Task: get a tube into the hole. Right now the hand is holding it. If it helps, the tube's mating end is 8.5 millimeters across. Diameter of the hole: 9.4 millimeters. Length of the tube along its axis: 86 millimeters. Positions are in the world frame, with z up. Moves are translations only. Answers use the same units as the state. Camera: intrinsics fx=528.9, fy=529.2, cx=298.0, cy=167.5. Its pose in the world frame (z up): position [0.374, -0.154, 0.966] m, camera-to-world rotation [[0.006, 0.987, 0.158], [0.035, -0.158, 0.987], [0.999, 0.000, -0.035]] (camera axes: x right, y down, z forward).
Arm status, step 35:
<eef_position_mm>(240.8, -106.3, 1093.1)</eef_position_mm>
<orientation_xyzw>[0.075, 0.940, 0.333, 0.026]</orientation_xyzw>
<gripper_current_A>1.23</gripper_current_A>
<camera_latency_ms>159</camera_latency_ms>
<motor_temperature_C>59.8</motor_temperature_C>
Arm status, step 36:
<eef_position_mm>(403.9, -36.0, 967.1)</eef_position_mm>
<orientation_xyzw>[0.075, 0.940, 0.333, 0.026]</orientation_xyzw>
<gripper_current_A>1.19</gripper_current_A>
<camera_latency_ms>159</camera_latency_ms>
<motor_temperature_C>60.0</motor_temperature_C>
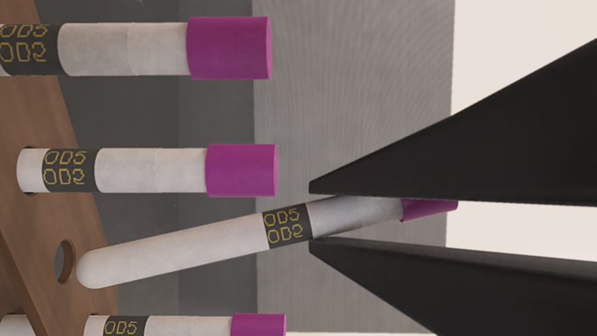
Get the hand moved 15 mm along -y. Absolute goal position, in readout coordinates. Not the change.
(403.9, -51.0, 967.1)
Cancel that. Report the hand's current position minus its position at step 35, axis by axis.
(163.1, 70.3, -126.0)
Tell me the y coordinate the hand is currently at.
-36.0
